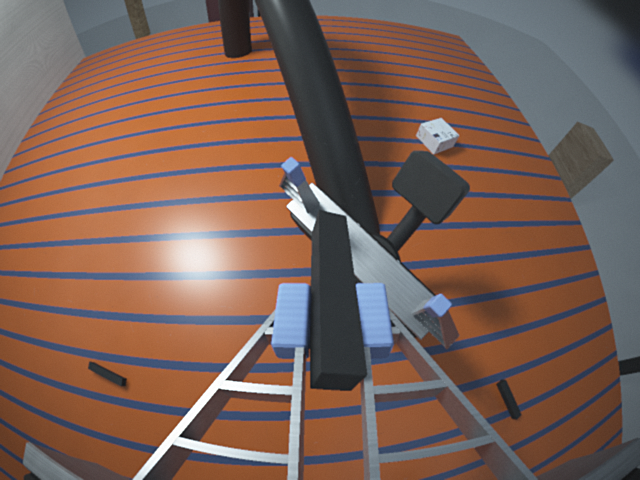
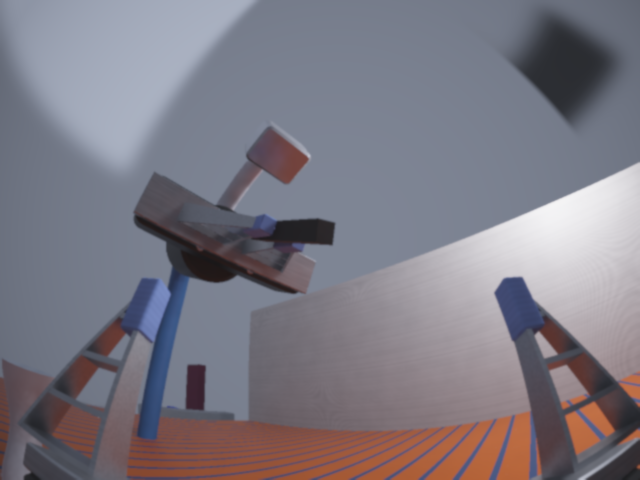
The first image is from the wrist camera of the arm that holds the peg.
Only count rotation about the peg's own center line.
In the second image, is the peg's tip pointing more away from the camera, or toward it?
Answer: toward

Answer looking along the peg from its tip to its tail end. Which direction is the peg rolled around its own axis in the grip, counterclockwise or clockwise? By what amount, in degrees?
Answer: counterclockwise, 17°
